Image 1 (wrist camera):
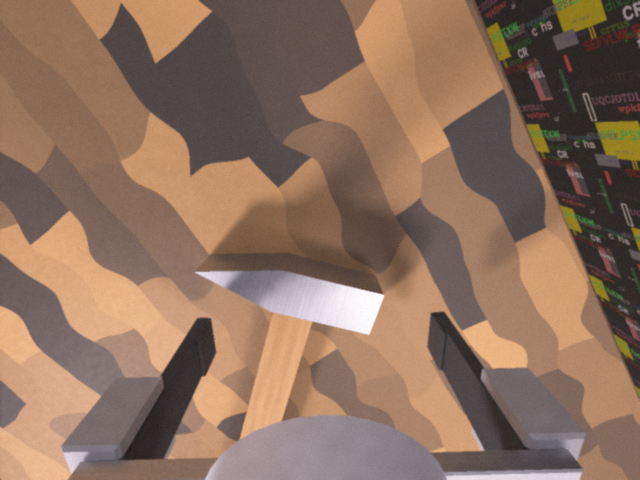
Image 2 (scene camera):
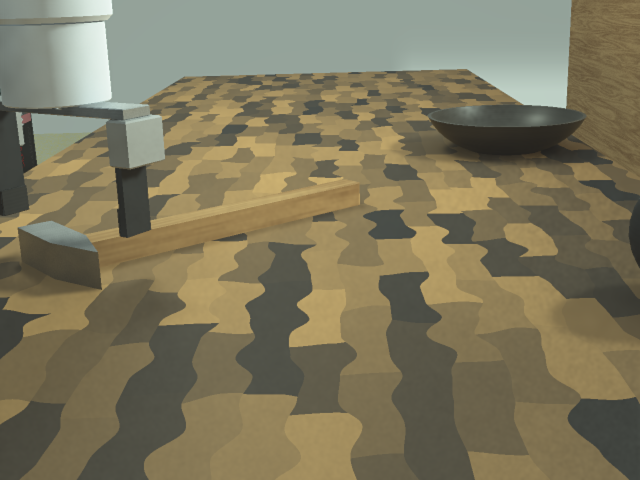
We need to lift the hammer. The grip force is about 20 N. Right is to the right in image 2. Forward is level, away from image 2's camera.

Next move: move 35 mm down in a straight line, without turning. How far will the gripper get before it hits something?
About 25 mm
